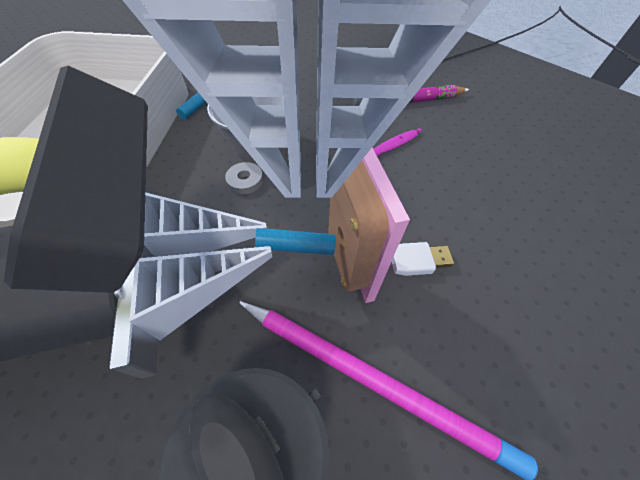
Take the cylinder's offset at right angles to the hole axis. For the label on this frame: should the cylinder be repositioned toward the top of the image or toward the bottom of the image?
Top
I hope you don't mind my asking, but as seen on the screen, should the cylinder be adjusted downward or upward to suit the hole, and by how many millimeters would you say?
Upward, 1.8 mm
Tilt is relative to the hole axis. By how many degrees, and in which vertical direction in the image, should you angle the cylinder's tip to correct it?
16.1° up
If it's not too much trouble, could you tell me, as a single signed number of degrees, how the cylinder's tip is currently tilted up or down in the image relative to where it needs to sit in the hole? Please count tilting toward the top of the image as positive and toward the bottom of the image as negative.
-16.1°
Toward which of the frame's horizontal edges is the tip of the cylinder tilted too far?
Toward the bottom edge
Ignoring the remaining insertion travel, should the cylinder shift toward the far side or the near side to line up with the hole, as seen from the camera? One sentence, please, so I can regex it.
It should shift toward the near side.
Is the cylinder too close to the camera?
No.
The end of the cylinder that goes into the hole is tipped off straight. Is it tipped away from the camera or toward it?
away
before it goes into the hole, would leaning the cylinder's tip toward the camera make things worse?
no
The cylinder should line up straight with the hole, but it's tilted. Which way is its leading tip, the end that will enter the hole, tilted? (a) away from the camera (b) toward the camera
a
